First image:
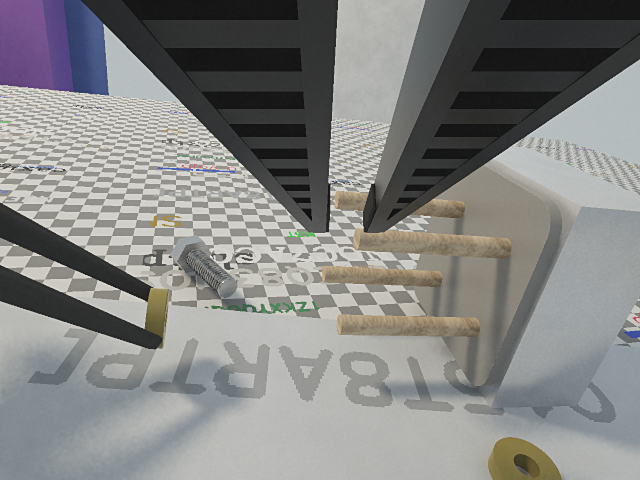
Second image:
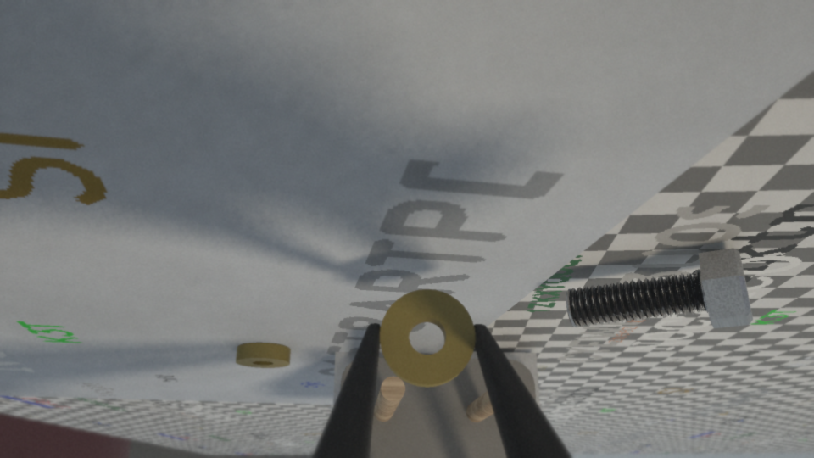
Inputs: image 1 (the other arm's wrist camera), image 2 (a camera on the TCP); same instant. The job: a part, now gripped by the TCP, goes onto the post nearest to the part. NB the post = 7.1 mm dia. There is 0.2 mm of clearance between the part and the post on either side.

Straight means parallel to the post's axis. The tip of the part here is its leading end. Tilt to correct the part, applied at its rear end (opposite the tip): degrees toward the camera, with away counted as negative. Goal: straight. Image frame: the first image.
-6°
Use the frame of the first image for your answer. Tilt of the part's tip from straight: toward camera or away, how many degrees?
Away, 6°
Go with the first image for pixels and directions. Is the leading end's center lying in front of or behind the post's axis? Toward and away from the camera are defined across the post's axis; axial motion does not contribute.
Behind
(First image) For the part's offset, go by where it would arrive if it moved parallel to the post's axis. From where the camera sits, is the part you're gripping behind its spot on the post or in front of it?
Behind
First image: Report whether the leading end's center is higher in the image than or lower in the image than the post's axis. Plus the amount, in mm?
Higher, 1.0 mm
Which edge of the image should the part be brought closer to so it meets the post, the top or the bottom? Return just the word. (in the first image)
bottom
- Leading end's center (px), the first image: [166, 318]
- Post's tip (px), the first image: [339, 324]
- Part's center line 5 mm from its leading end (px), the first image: [150, 317]
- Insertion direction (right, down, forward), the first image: [0.98, 0.06, 0.20]
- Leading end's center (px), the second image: [426, 340]
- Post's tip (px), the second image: [393, 388]
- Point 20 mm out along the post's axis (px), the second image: [398, 376]
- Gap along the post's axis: 58.5 mm
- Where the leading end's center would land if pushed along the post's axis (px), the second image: [404, 384]
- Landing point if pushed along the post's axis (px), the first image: [336, 321]
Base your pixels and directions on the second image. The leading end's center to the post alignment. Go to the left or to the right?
Left
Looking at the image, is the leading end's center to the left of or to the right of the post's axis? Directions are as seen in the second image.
Right
